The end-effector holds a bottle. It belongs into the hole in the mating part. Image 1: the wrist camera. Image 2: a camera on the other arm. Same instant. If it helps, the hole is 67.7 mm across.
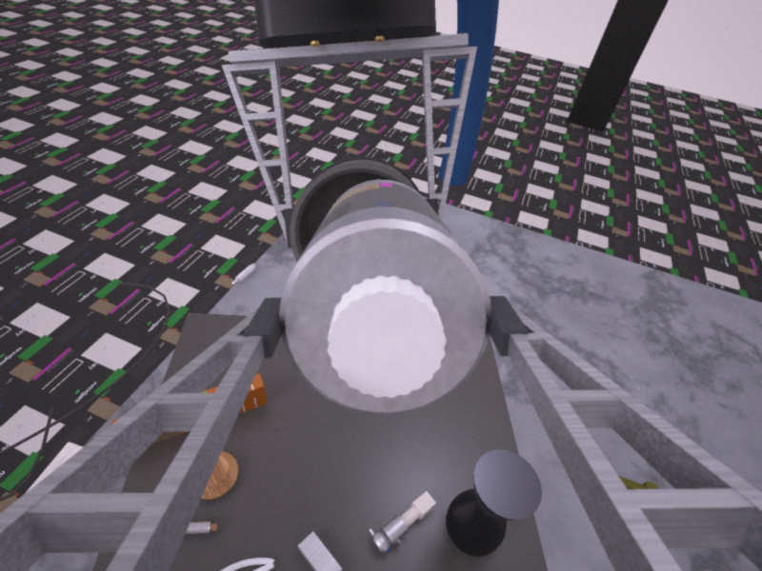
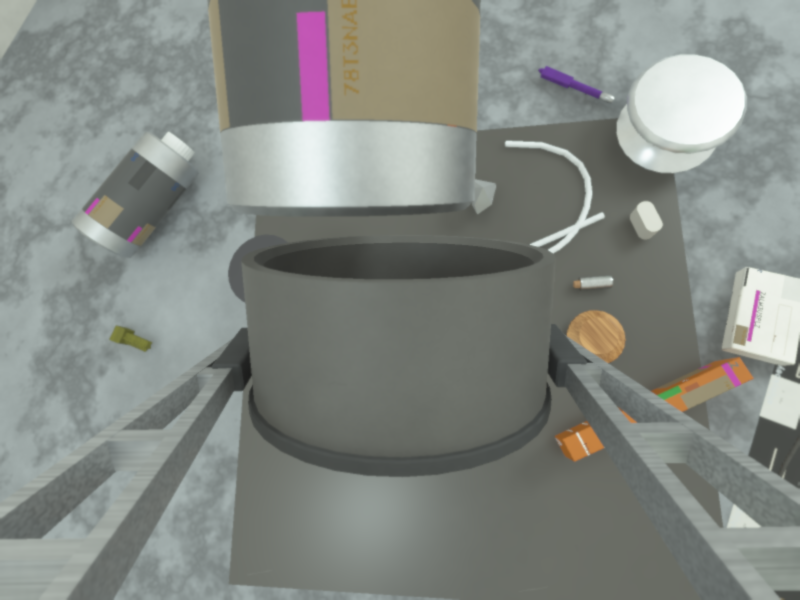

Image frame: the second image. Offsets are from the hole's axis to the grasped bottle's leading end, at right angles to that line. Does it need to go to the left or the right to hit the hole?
right
